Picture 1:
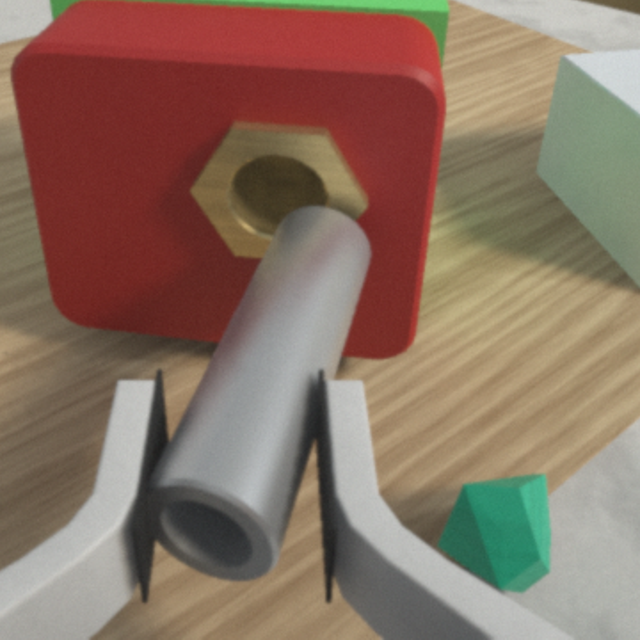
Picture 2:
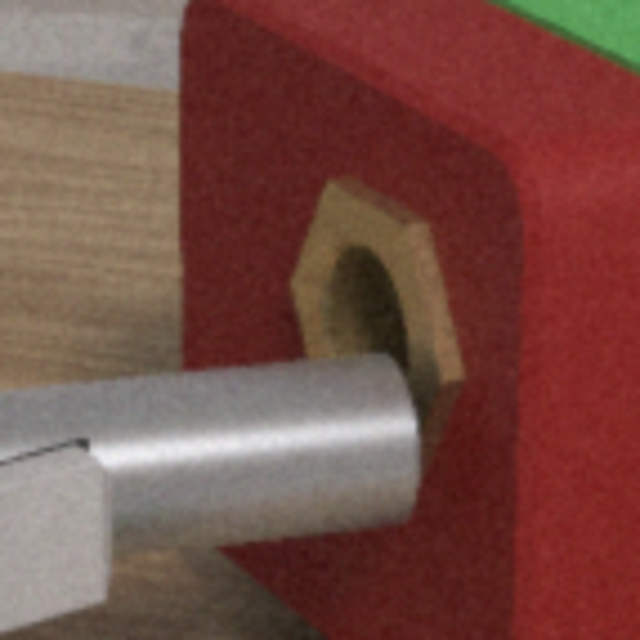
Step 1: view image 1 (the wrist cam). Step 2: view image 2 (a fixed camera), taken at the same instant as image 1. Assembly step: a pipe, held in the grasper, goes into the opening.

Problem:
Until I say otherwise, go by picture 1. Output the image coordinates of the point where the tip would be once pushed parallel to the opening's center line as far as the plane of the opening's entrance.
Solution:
(323, 241)
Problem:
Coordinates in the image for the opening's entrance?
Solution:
(277, 199)
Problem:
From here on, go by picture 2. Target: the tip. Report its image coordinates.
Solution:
(389, 438)
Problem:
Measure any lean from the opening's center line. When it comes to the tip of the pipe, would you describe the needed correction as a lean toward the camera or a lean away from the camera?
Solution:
Away
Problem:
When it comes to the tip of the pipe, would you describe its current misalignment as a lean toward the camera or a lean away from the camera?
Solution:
Toward
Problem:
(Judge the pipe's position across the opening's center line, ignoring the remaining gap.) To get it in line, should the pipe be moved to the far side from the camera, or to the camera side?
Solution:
To the far side from the camera, 4.5 mm.
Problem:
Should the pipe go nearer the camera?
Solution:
No
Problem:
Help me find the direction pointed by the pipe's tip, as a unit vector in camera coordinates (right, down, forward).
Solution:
[0.94, -0.08, 0.32]
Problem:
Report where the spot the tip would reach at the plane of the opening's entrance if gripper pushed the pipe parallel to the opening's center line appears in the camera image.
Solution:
(403, 436)
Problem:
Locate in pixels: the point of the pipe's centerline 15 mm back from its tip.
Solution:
(251, 453)
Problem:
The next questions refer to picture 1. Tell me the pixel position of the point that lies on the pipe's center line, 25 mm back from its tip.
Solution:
(283, 342)
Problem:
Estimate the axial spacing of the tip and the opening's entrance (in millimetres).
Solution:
1.7
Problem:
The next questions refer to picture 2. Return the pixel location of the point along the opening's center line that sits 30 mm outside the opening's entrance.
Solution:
(104, 378)
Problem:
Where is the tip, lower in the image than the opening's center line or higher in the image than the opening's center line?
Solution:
Lower
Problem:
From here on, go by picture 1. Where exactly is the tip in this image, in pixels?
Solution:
(322, 246)
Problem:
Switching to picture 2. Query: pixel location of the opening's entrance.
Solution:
(364, 330)
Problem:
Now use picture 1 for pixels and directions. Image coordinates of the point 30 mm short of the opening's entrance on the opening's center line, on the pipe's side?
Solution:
(251, 316)
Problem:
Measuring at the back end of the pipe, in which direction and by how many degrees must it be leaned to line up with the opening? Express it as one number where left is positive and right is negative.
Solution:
-9.8°
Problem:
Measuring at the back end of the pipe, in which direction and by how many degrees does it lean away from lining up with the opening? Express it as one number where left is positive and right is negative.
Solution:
+9.8°
